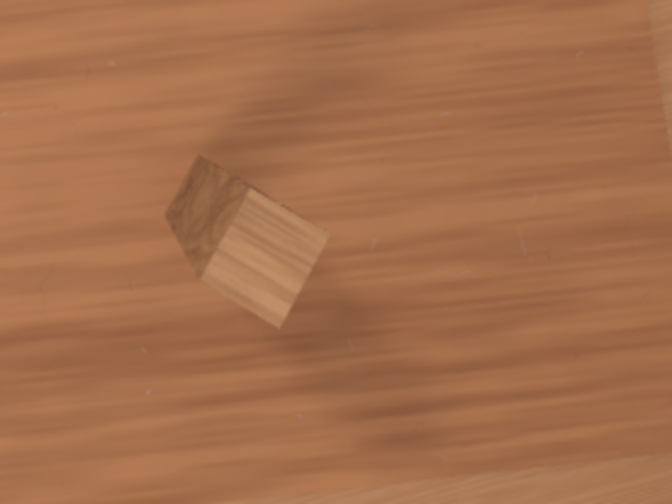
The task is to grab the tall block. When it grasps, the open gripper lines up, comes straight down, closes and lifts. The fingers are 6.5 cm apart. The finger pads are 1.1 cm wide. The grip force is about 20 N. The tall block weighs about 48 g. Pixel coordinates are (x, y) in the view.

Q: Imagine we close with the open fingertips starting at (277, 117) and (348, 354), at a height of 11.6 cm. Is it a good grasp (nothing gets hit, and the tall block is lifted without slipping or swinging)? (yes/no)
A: no
